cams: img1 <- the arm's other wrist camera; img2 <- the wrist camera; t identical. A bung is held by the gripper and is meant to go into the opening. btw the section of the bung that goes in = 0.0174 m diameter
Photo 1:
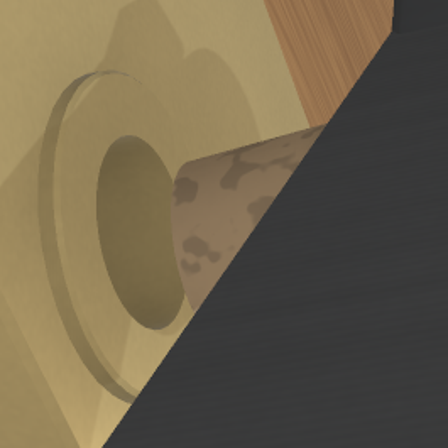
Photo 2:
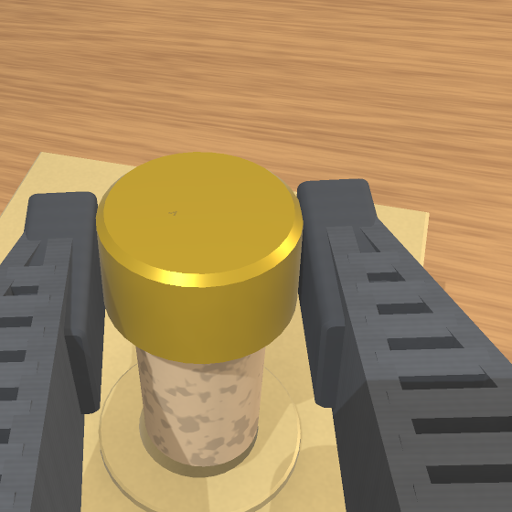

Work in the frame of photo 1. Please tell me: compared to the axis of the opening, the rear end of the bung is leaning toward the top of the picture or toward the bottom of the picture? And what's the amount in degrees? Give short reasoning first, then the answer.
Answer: Leading end at x=209, y=250
10 mm back along its center line: x=315, y=225
If it were straight, that would be at x=314, y=229
The difference has a component of 3.1 px toward the top of the picture
At about 11.47 px/mm, that's 3.1 / 11.47 = 0.3 mm
Its rear end leans asin(0.3 / 10) = 2° that way, so its leading end points toward the bottom of the picture
Final answer: Up, 2°
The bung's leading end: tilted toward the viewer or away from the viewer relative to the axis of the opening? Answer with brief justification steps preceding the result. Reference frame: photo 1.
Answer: If it were straight, the bung would be seen about 67° from end-on
It's seen about 70° from end-on
Its rear end leans 70 - 67 = 3° away from the viewer, so its leading end points toward the viewer
Final answer: Toward
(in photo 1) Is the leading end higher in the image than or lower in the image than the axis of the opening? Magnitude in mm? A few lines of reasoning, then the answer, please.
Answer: Leading end at x=209, y=250, opening at x=145, y=231
Gap along the axis ≈ 6.7 mm
Pushed straight in, it lands at x=140, y=263
Its miss has a component of 31.3 px toward the bottom of the picture
Scale that way ≈ 11.05 px/mm
Offset = 31.3 / 11.05 = 2.8 mm
Final answer: Lower, 2.8 mm
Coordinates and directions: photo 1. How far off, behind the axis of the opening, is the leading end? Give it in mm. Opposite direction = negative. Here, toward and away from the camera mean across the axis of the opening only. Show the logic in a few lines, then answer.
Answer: Photo 1: leading end at x=209, y=250, opening at x=145, y=231
Photo 2: leading end at x=201, y=417, opening at x=198, y=423
Let g be the gap along the axis, d the offset away from photo 1's camera, and s the offset downward in photo 1
s ≈ 2.8 mm
In photo 1 it looks 5.1 mm out along the axis: 0.9 g + 0.43 d - 0.01 s = 5.1
In photo 2 it looks 0.5 mm across the axis (right is positive): 0.73 d + 0.69 s = 0.5
Solving: g = 6.6 mm, d = -2.0 mm
Final answer: -2.0
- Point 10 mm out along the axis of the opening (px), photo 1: x=246, y=210
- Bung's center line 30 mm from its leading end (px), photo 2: x=199, y=264
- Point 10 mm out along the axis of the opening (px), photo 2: x=196, y=383
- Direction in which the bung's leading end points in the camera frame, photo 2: [0.06, 0.80, 0.60]
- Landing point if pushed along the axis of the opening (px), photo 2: x=202, y=443
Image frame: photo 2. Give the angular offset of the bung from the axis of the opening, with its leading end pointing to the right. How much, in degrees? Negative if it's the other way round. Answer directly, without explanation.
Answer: -1
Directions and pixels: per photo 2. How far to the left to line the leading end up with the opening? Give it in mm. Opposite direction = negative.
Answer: +0.5
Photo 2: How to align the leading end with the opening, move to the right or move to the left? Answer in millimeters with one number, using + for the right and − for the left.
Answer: -0.5
